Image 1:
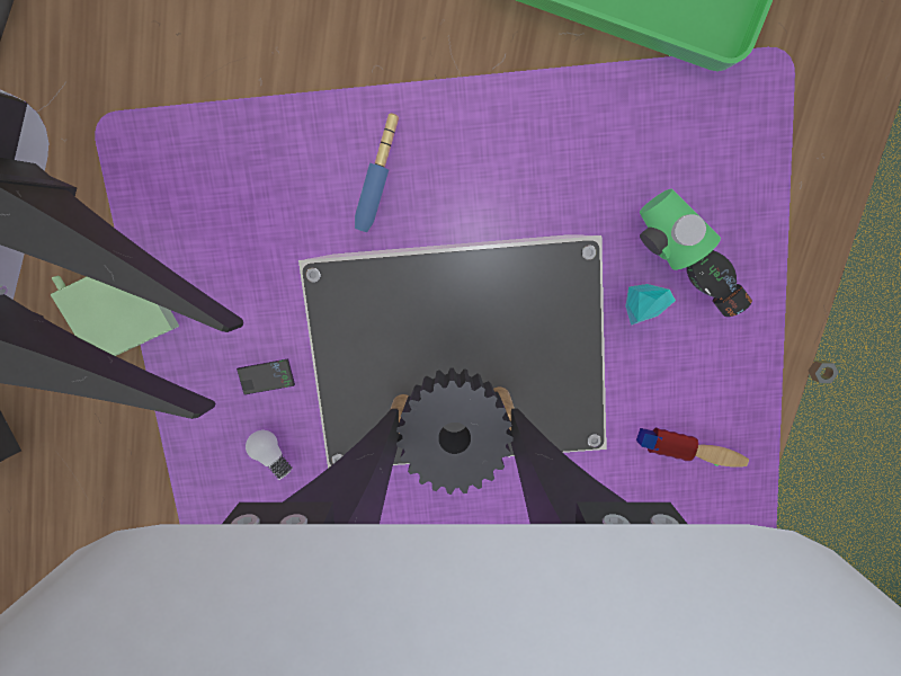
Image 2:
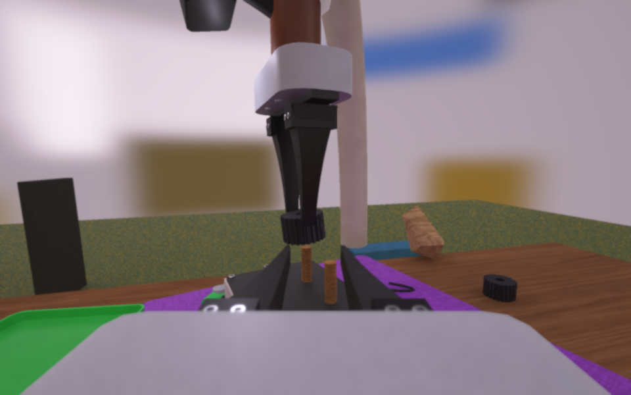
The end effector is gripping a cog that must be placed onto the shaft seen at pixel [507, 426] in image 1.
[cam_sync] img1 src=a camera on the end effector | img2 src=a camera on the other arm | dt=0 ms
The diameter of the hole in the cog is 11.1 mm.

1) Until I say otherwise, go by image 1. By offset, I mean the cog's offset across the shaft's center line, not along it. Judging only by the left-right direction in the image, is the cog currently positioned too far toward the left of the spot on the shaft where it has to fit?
Yes
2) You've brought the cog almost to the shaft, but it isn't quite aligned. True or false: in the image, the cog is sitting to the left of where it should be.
True
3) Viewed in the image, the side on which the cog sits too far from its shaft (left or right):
Left
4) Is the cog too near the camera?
Yes
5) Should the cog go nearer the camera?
No
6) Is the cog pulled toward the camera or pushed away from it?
pulled
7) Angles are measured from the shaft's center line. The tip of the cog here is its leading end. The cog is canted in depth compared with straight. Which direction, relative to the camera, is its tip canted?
Away from the camera
